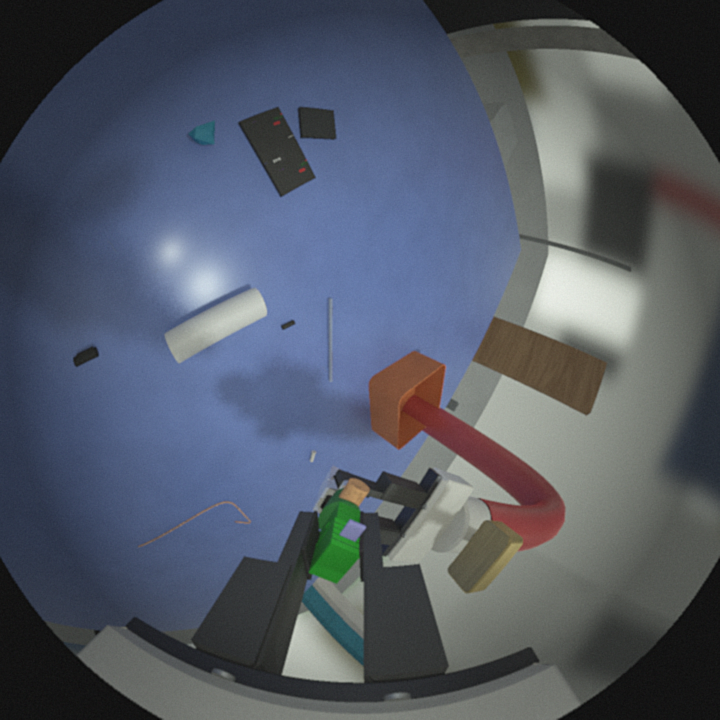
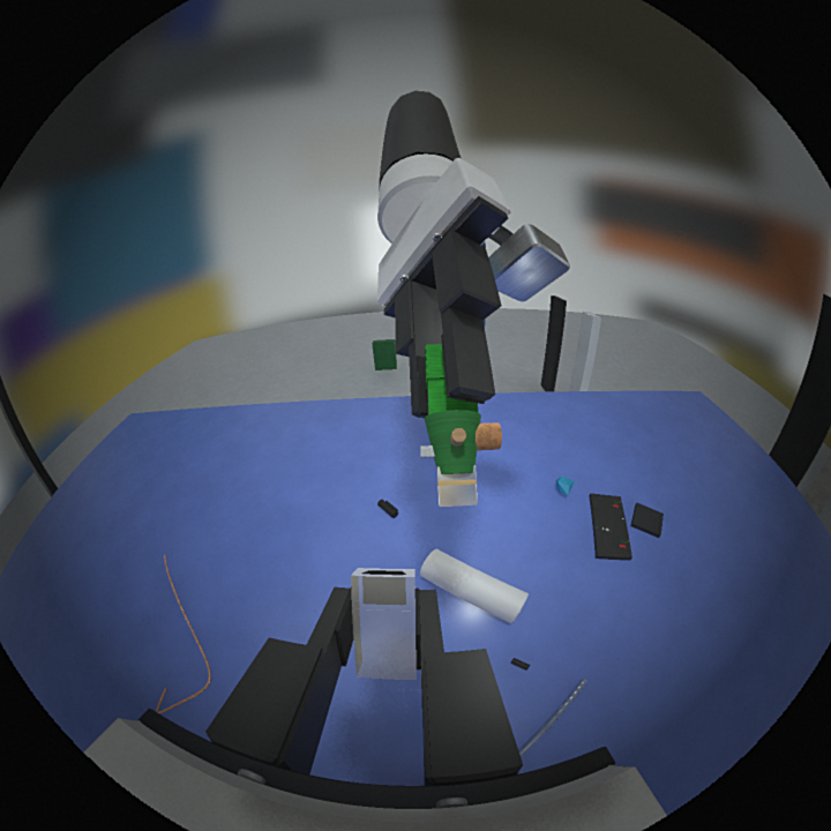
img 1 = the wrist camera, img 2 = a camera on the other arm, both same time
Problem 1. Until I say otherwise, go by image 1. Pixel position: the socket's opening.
(328, 503)
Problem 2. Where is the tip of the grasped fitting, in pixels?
(344, 489)
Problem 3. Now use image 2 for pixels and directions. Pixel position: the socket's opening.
(384, 572)
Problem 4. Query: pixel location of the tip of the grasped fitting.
(457, 506)
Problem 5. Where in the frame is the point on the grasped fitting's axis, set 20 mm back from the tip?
(455, 454)
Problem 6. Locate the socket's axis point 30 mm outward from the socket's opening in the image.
(383, 495)
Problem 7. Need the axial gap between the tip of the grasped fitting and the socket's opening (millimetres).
25.5
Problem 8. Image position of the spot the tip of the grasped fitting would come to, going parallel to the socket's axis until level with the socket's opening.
(458, 571)
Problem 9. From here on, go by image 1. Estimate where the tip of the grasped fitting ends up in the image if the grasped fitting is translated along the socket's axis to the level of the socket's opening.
(346, 473)
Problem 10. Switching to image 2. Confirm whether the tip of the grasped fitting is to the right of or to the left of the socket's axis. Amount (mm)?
27.9 mm right
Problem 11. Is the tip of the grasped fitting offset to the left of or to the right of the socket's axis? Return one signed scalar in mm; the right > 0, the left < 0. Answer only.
27.9
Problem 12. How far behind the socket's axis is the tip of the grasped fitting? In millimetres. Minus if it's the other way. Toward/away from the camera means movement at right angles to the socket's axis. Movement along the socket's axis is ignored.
0.5
